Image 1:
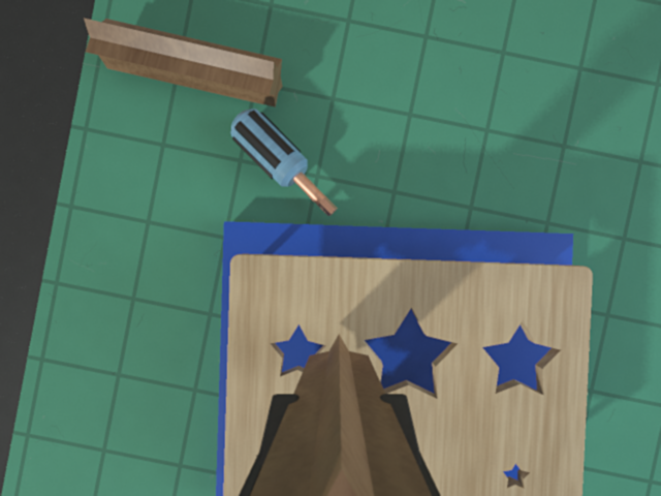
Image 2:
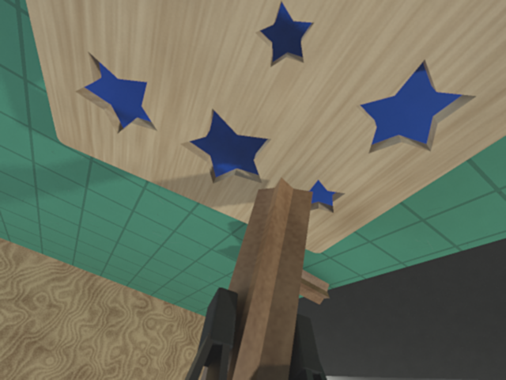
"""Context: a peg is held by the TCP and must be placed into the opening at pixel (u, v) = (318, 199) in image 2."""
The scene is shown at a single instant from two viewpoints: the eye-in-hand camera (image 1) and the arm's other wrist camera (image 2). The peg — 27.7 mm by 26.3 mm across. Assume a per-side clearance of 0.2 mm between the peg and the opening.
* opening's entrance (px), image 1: (297, 353)
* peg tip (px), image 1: (338, 365)
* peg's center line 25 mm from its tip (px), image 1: (339, 381)
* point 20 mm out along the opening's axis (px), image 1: (291, 370)
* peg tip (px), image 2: (285, 195)
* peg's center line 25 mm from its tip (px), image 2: (276, 240)
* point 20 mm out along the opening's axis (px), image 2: (318, 228)
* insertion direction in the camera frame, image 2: [0.17, -0.70, 0.69]
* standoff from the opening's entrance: 10 mm
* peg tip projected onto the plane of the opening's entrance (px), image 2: (287, 182)
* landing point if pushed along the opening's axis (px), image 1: (339, 357)
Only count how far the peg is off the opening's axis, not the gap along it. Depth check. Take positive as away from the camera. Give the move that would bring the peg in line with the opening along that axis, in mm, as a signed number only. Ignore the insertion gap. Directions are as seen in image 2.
+11
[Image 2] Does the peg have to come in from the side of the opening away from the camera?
No
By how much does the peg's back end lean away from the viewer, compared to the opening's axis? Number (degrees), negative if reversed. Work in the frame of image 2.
7
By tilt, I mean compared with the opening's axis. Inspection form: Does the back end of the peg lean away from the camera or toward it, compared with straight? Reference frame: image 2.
The back end leans 7° away from the camera.
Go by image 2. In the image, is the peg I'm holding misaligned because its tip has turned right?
Yes
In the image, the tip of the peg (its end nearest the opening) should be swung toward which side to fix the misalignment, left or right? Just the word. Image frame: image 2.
left
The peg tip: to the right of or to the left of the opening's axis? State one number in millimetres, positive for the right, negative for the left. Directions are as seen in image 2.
-17
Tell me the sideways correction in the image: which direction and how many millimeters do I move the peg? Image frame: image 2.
Right, 17 mm
